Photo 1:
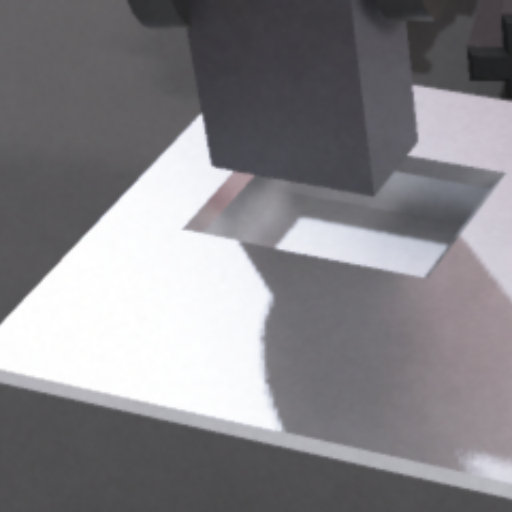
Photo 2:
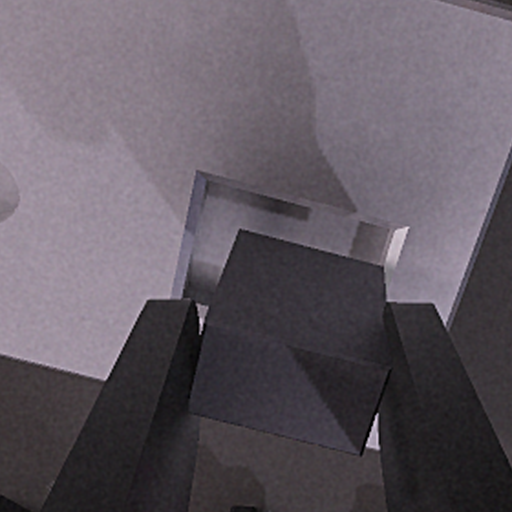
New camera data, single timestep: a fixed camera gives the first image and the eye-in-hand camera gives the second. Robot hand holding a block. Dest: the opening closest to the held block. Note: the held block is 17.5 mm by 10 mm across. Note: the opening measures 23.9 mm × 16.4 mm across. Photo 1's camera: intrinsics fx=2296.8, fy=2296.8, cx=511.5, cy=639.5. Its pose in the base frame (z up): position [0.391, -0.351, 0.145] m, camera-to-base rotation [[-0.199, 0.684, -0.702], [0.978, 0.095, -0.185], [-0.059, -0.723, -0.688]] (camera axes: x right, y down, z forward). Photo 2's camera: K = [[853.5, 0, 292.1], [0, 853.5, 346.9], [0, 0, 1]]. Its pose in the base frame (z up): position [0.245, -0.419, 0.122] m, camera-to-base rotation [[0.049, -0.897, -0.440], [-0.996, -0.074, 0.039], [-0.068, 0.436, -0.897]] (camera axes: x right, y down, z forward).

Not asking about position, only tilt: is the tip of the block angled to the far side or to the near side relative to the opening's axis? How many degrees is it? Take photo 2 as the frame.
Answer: 0°

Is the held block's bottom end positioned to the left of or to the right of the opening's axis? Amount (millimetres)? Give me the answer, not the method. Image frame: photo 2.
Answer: Right, 2.4 mm

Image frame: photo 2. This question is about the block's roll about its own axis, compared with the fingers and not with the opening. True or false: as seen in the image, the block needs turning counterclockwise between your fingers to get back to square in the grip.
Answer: True

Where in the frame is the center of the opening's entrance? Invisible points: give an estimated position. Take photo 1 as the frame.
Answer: [345, 201]

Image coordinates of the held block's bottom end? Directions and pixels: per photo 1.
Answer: [315, 157]

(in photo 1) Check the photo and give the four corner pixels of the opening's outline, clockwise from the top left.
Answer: [275, 139], [489, 177], [421, 268], [198, 224]

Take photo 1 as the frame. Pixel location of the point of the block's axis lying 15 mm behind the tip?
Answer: [295, 16]

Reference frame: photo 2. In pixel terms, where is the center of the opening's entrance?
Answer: [284, 269]

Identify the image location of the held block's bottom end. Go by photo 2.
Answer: [301, 284]

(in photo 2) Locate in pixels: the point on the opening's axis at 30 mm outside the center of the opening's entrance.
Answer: [259, 382]

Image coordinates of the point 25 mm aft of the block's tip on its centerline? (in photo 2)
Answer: [286, 383]

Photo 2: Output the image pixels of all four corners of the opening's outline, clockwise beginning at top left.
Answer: [204, 182], [395, 233], [357, 349], [179, 303]

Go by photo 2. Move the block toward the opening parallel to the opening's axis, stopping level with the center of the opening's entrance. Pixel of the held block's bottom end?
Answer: [303, 270]

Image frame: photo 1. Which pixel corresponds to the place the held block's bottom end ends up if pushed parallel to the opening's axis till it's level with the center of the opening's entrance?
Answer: [321, 199]

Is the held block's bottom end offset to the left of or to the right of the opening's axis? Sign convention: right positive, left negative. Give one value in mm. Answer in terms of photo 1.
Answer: -2.3
